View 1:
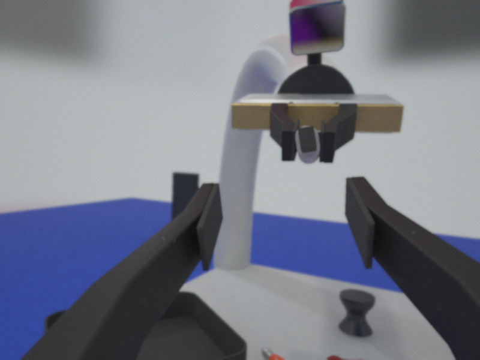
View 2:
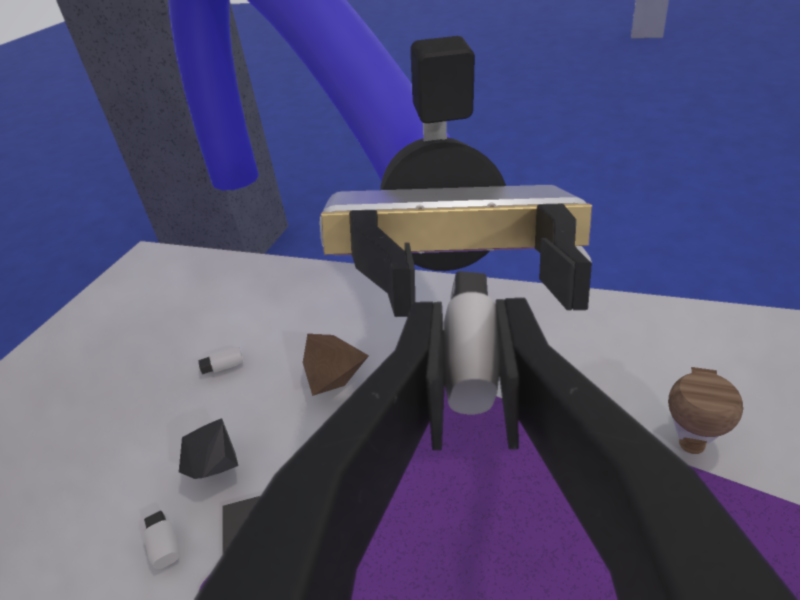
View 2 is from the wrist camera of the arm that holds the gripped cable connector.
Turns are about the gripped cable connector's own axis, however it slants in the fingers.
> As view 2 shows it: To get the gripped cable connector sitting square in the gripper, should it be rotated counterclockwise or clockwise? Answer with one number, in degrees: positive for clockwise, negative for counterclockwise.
-12

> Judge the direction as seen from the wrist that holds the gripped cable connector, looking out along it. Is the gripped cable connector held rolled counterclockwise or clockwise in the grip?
Clockwise

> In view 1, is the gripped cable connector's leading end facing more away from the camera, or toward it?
Toward

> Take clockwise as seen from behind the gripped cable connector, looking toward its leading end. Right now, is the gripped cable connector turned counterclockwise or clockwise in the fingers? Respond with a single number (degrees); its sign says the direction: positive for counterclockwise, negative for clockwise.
-12
